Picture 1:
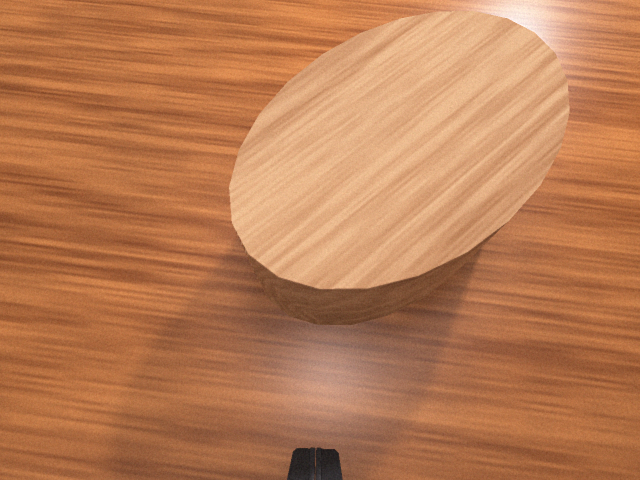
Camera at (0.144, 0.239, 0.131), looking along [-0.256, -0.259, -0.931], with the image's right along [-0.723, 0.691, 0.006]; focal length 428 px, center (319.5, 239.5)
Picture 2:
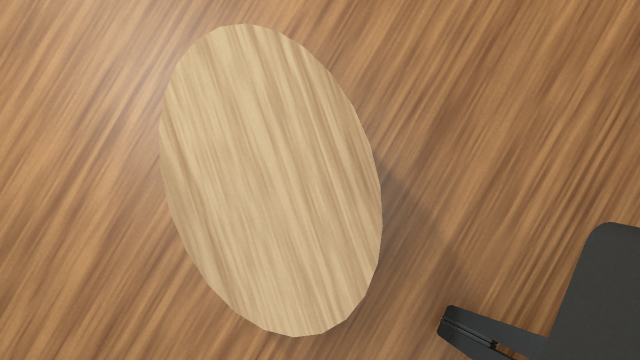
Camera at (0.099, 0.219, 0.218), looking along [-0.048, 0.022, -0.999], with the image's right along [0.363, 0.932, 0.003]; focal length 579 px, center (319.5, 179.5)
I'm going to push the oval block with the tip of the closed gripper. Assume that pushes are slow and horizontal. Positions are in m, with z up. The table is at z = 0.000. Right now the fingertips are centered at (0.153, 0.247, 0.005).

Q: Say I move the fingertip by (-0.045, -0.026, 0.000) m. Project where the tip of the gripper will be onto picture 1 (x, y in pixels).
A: (362, 273)

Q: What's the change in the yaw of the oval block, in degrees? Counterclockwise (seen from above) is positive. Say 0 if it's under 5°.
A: 0
